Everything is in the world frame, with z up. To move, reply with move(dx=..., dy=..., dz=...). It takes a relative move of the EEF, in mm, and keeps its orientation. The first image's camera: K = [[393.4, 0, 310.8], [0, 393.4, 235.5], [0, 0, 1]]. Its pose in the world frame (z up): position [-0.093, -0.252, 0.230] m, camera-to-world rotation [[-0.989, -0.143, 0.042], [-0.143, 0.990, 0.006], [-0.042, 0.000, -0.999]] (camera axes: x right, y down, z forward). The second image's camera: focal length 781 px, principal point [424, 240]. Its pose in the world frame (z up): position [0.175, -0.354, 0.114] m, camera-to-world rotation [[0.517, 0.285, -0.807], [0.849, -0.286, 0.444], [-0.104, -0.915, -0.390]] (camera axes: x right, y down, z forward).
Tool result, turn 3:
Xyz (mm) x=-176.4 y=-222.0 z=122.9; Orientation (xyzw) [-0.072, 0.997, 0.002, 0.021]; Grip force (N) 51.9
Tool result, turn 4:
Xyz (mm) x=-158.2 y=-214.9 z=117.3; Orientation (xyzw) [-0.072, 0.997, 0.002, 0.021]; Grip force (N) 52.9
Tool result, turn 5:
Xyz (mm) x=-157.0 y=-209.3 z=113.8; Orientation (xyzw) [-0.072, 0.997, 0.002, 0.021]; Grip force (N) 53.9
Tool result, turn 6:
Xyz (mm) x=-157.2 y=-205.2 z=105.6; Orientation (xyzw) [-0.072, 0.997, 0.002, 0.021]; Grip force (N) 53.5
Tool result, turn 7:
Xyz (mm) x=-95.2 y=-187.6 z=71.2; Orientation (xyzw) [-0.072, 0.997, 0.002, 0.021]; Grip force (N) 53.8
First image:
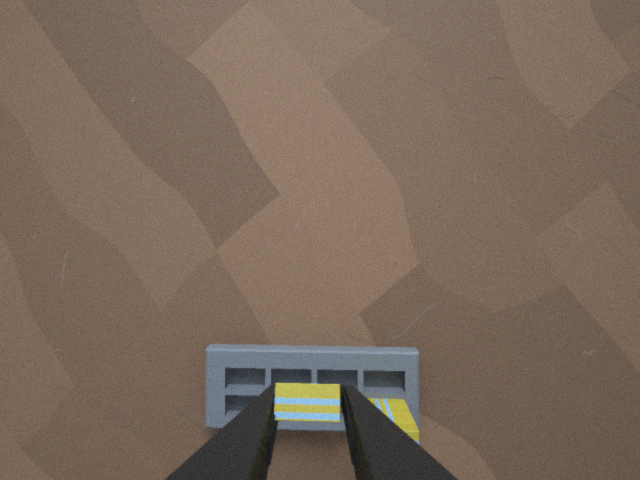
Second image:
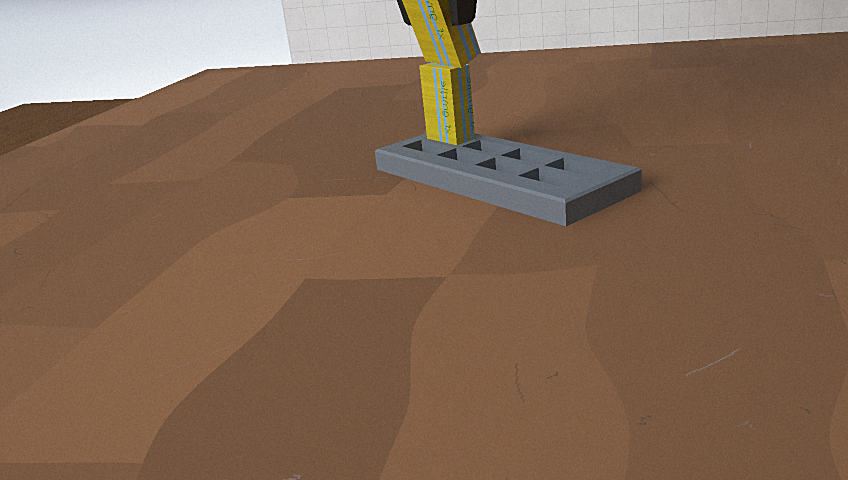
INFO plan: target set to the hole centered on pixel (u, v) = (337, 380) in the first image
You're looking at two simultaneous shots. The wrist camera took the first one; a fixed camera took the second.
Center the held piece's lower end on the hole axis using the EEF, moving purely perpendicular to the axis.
move(dx=-11.4, dy=7.8, dz=0.0)

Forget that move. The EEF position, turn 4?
x=-158.2 y=-214.9 z=117.3

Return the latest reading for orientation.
[-0.072, 0.997, 0.002, 0.021]

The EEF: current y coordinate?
-187.6
